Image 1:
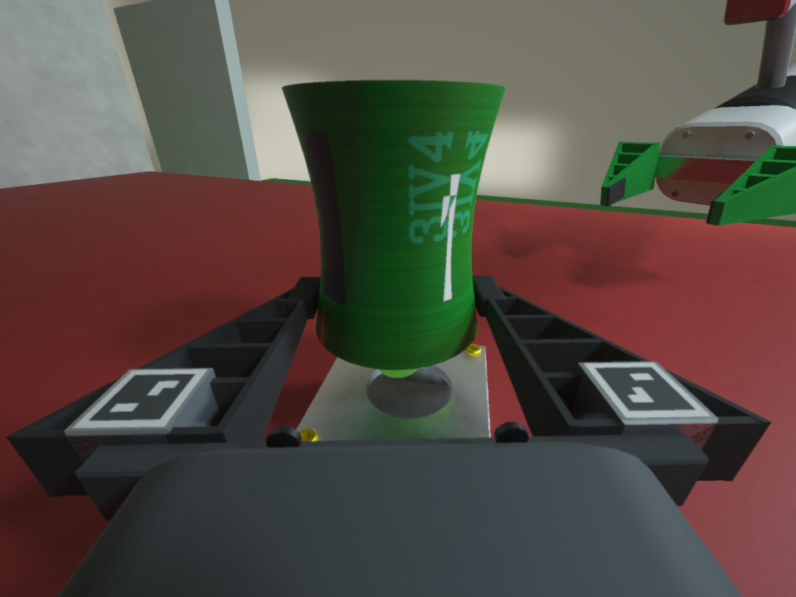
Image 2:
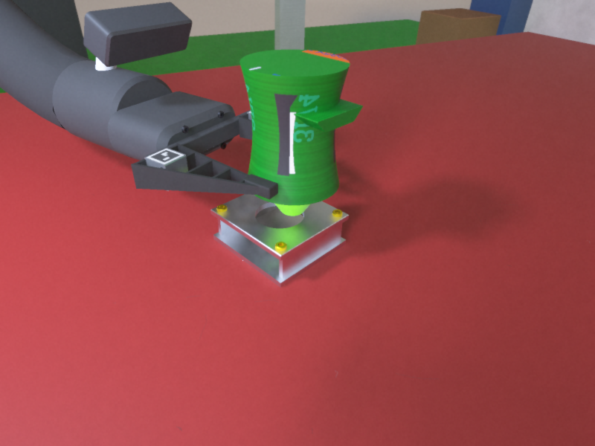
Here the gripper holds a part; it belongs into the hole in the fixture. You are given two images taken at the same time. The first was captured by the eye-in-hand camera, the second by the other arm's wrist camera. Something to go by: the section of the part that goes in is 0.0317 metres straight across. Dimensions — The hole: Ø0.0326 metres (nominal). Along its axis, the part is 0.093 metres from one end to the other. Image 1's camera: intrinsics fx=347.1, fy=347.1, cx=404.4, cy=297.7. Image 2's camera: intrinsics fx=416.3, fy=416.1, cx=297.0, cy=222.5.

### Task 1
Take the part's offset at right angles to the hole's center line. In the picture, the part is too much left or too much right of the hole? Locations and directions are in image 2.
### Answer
Too much right
